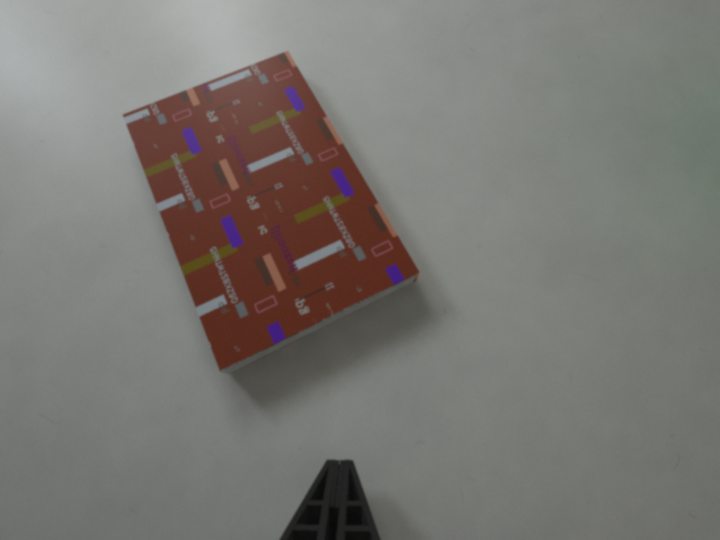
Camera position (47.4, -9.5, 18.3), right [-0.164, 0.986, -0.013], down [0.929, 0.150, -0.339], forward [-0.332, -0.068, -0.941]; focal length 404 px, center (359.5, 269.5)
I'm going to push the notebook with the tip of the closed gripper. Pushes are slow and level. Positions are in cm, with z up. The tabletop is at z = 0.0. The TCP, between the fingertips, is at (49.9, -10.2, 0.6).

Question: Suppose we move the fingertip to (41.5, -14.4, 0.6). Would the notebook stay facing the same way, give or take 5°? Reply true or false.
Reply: true

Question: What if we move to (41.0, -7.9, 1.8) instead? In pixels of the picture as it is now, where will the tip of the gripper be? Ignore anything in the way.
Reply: (426, 265)

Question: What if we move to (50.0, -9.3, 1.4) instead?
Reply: (360, 487)

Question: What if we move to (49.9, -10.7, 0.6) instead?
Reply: (327, 477)
